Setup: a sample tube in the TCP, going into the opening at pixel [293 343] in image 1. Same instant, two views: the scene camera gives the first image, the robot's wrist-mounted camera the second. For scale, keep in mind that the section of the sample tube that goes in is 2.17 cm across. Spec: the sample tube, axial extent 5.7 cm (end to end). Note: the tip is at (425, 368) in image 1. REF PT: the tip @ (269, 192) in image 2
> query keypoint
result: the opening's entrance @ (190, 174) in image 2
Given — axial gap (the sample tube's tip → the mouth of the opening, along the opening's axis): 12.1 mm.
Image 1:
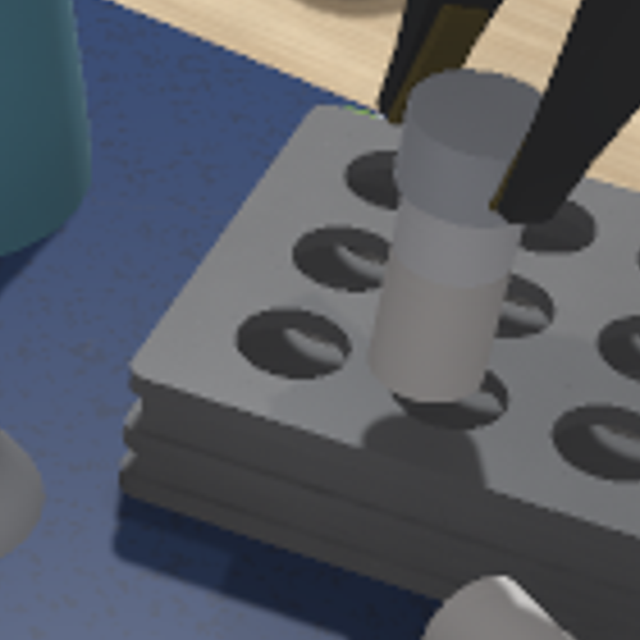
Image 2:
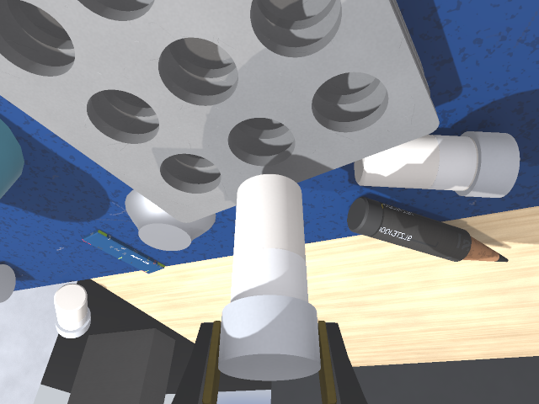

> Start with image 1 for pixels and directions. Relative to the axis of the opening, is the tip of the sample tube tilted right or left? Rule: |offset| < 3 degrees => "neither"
neither
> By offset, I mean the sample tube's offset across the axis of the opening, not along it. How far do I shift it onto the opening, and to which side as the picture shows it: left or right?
25.2 mm to the left
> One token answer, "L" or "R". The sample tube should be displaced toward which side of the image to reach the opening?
L
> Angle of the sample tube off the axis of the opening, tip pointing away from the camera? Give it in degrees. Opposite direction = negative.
2
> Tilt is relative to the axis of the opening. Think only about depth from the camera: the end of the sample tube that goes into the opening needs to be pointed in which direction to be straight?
Toward the camera
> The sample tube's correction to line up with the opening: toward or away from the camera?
Away
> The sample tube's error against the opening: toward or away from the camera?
Toward
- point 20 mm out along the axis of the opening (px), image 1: (306, 259)
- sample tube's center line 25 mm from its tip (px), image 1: (450, 261)
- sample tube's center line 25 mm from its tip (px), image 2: (269, 258)
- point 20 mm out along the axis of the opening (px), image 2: (181, 219)
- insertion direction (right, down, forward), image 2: [0.04, -0.80, 0.60]
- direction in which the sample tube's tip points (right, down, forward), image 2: [0.00, -0.80, 0.59]
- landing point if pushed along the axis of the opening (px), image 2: (271, 165)
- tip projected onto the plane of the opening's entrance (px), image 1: (415, 418)
